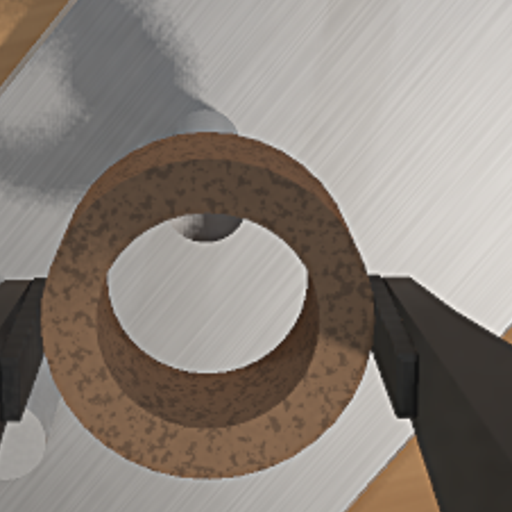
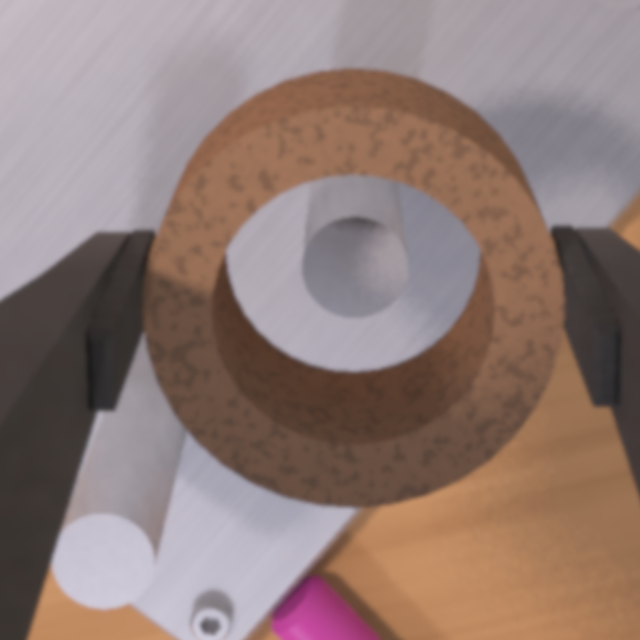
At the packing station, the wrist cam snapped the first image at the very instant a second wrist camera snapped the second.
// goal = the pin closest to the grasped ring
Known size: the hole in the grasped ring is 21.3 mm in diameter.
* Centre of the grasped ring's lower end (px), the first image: (207, 277)
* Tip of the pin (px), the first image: (205, 201)
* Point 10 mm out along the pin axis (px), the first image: (205, 225)
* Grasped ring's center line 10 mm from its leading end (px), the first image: (207, 310)
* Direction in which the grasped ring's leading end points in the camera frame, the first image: [-0.01, -0.15, 0.99]
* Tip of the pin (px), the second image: (354, 267)
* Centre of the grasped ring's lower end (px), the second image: (353, 251)
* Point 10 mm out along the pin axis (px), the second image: (355, 309)
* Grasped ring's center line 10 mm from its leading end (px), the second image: (353, 296)
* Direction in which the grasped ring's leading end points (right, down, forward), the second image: [-0.01, -0.16, 0.99]
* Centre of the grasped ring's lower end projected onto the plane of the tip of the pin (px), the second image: (353, 210)
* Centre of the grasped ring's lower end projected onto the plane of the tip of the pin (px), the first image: (207, 247)

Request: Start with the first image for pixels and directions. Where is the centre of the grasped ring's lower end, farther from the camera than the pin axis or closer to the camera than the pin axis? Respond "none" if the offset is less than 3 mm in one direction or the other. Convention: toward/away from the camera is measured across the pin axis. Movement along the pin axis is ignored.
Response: Farther

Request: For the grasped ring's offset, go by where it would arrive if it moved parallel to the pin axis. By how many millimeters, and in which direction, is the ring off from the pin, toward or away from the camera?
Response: 5.5 mm away from the camera

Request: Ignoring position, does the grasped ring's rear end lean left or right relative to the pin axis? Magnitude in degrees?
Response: 0°
